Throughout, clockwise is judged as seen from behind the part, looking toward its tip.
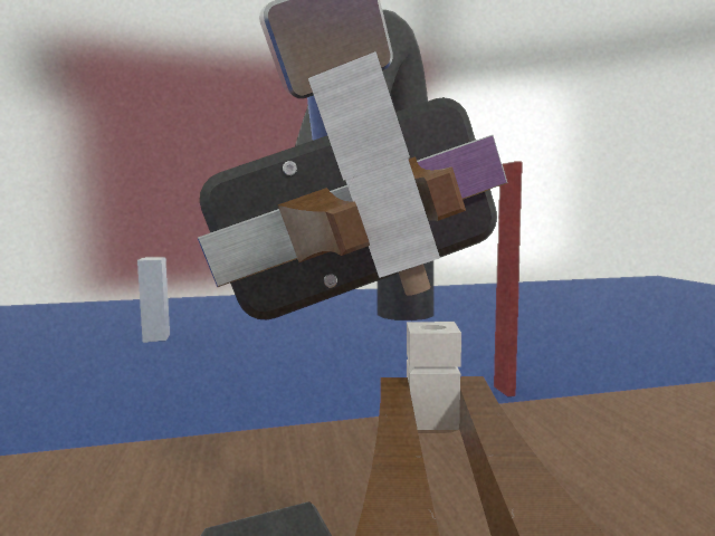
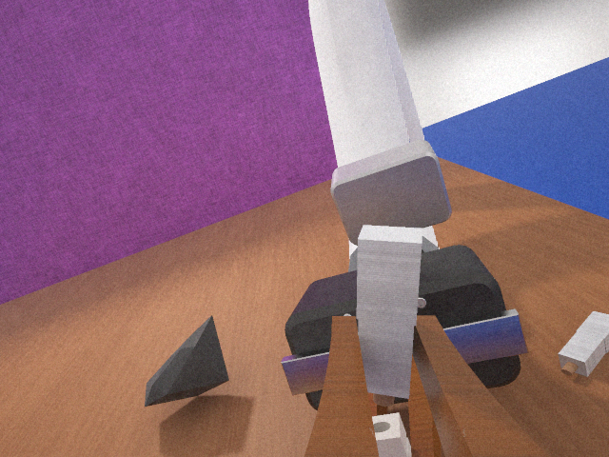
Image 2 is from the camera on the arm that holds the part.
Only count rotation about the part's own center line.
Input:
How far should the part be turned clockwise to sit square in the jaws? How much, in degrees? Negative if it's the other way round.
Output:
-13
